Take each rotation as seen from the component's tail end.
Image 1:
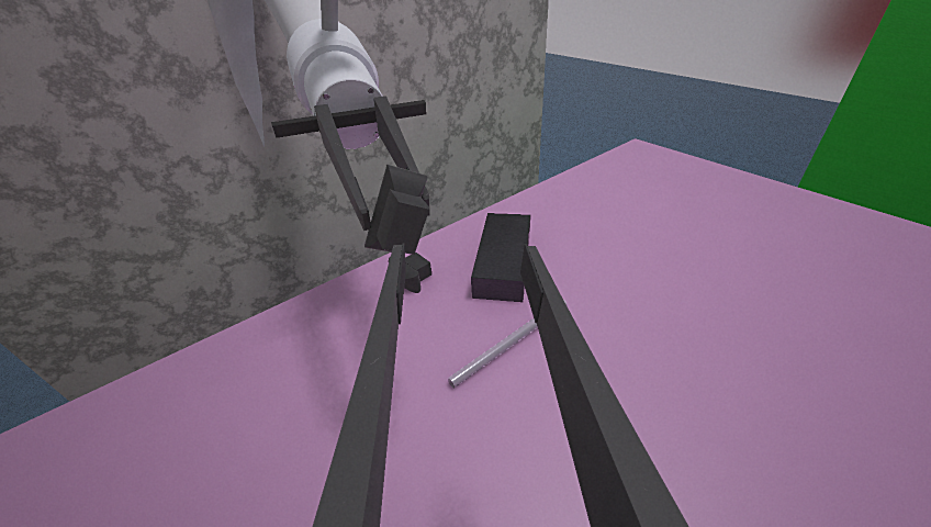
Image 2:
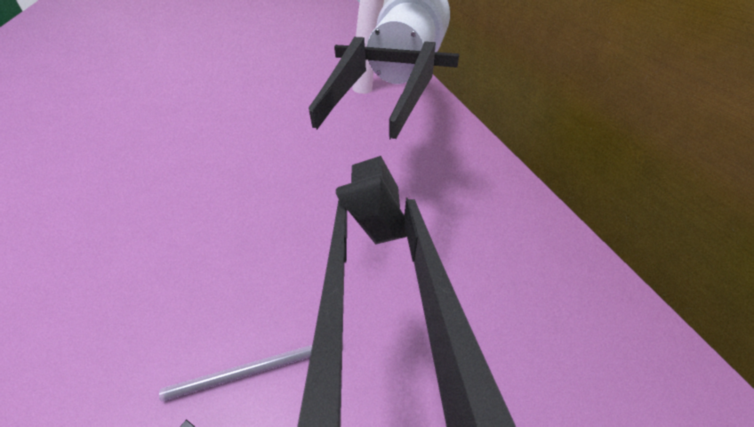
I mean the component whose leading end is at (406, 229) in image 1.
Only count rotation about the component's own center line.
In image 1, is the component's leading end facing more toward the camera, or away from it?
toward
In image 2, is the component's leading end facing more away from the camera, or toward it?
away
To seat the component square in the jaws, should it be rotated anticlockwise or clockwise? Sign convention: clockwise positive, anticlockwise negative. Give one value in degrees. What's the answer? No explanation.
26
